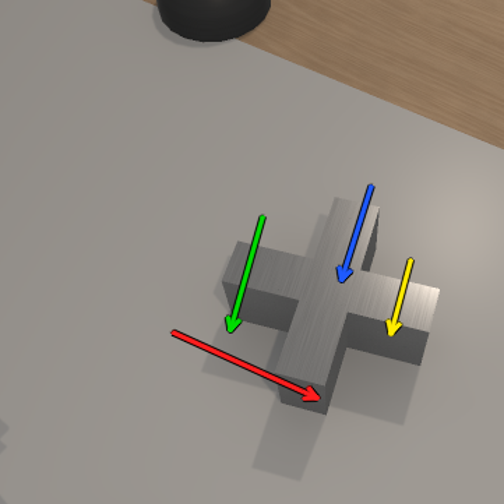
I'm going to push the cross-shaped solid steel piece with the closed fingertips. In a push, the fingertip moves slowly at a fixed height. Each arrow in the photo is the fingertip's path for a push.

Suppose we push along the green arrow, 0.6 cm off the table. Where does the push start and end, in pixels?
From (262, 217) to (230, 329)

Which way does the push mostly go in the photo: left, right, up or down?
down

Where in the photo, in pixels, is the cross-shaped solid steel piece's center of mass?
(330, 304)

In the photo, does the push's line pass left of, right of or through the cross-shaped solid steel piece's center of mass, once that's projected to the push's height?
Left of it

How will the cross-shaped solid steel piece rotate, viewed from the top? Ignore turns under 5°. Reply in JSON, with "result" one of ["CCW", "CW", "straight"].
{"result": "CCW"}
